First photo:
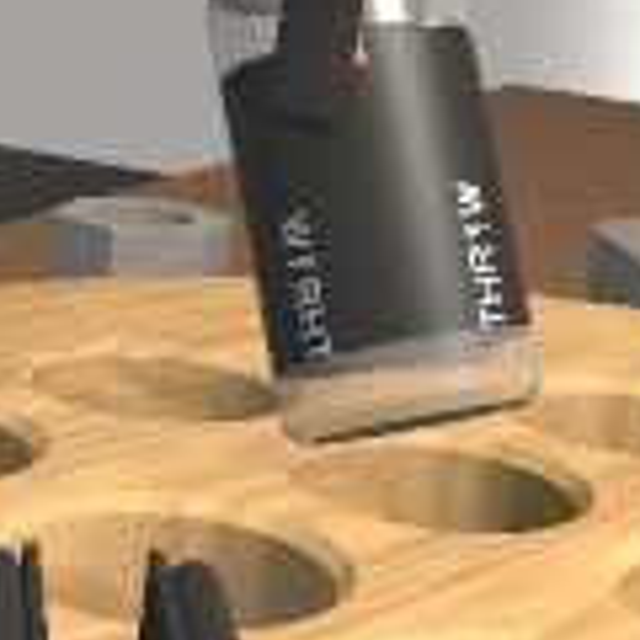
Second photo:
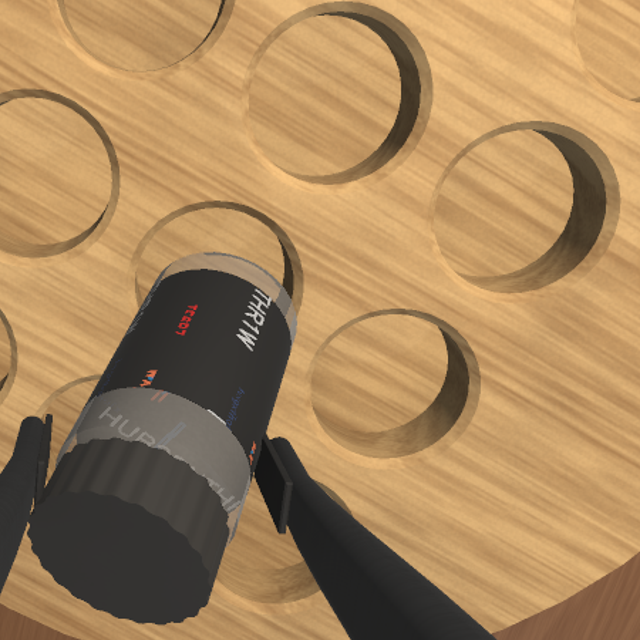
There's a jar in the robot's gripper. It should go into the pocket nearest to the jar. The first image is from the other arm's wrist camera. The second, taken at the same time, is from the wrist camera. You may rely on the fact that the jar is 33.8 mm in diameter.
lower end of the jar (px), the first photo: (415, 423)
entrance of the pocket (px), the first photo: (436, 476)
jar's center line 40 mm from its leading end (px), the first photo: (357, 119)
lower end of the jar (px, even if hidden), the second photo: (223, 310)
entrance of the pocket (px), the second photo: (214, 288)
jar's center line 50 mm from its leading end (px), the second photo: (156, 466)
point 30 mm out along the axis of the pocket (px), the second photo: (224, 327)
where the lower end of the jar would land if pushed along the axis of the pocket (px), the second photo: (221, 302)
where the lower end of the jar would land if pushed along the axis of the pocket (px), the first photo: (408, 476)

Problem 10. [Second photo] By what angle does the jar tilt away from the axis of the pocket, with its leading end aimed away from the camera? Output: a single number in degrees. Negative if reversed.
-15

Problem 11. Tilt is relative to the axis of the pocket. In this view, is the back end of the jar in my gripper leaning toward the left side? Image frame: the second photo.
Yes

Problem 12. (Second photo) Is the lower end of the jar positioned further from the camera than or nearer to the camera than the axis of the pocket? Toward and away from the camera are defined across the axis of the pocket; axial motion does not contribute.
further

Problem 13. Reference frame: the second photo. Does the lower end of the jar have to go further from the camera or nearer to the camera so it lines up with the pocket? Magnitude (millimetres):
nearer, 3.8 mm

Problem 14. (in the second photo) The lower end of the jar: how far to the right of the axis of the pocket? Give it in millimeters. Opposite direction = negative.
0.8
